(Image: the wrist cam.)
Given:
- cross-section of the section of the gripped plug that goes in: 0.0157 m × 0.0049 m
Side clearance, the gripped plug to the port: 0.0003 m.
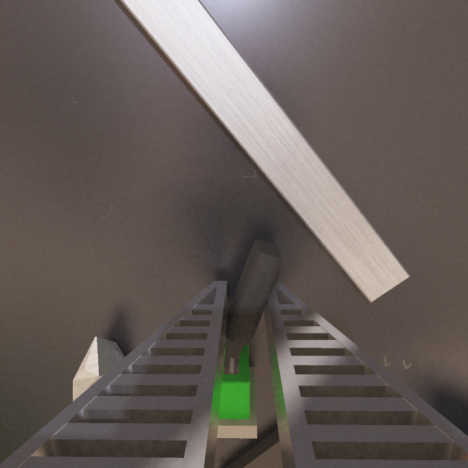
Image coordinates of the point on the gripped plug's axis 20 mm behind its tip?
[249, 296]
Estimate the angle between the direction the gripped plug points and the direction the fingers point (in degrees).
92
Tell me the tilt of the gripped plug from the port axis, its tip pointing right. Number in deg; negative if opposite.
-19
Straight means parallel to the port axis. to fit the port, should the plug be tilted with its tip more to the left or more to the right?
right
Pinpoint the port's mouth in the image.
[231, 358]
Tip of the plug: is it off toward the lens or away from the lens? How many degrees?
Toward the lens, 5°
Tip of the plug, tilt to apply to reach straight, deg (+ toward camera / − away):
-5°
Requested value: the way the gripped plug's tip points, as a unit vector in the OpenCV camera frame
[-0.32, 0.92, 0.22]
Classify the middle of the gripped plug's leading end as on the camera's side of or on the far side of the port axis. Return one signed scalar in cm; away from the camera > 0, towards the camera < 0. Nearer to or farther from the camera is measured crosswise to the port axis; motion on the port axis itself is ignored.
0.0
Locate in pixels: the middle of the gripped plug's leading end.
[232, 345]
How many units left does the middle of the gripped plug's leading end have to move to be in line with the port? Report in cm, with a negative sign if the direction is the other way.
0.0
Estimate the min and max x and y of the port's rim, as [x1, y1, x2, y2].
[223, 344, 239, 374]
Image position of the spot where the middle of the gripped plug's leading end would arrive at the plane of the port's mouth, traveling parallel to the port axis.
[232, 358]
